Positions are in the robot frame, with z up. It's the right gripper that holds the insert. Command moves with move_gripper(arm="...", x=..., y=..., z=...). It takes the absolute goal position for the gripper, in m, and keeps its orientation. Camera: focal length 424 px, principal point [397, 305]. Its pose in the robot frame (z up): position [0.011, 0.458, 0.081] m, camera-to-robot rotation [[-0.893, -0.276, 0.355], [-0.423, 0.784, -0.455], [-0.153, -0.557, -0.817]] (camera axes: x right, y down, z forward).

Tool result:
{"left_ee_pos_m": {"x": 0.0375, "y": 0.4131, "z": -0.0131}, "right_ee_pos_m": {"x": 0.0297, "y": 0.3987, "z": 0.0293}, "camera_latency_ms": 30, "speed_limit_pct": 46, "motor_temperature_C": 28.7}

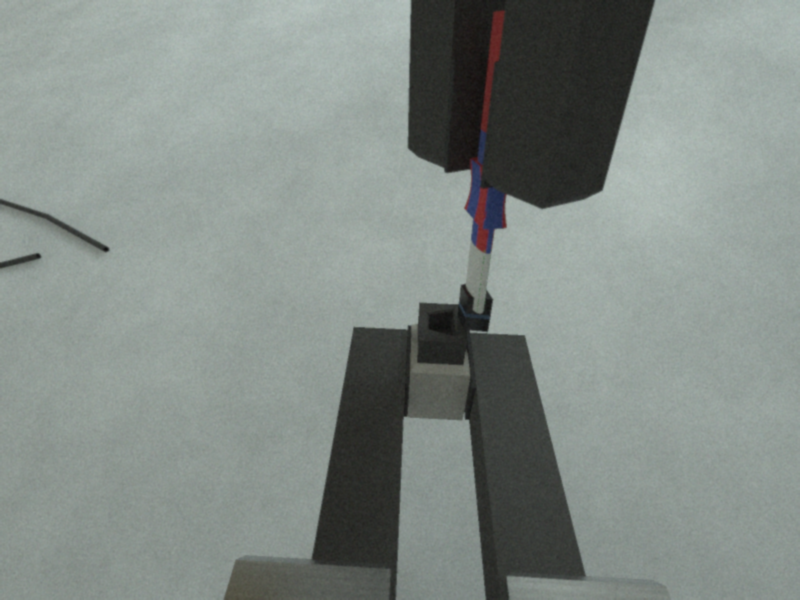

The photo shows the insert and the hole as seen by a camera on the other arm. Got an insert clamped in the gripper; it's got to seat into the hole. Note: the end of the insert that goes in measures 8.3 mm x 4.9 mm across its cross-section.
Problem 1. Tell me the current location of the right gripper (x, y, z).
{"x": 0.0297, "y": 0.3987, "z": 0.0293}
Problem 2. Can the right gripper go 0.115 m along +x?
move_gripper(arm="right", x=0.1447, y=0.3987, z=0.0293)
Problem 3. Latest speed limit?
46%
